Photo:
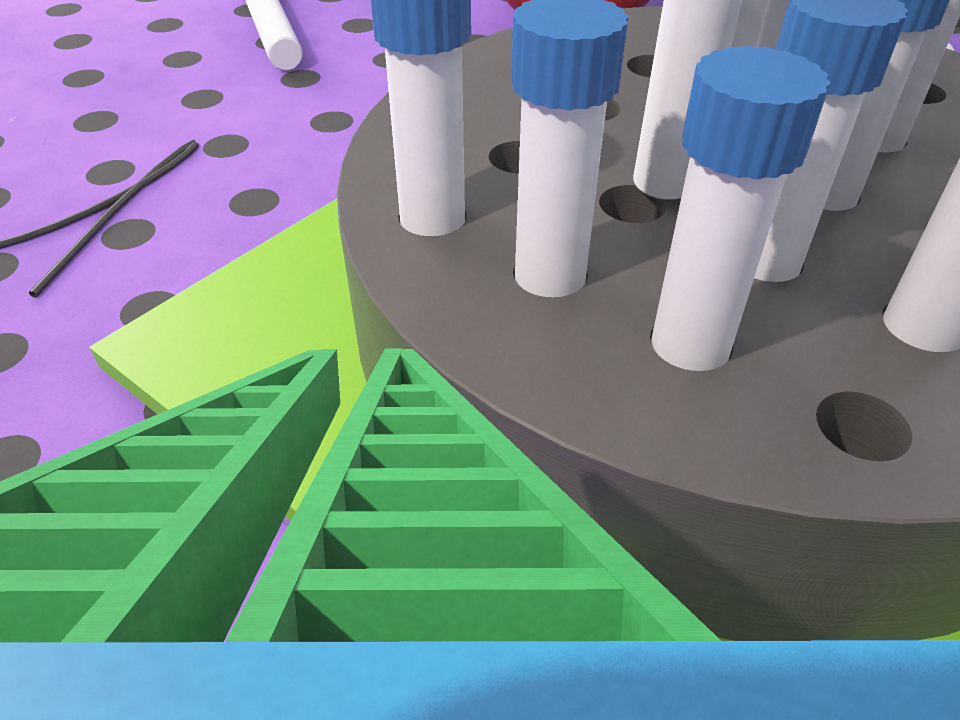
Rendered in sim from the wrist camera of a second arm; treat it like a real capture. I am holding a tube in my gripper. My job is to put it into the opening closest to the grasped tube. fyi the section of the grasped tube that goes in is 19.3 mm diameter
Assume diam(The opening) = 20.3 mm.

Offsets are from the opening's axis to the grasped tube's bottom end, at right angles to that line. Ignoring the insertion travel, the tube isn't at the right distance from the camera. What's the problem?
It's too far from the camera.
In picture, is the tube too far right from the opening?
Yes
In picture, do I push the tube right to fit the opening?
No
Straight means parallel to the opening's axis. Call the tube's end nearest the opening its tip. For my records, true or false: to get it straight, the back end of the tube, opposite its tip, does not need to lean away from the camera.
False
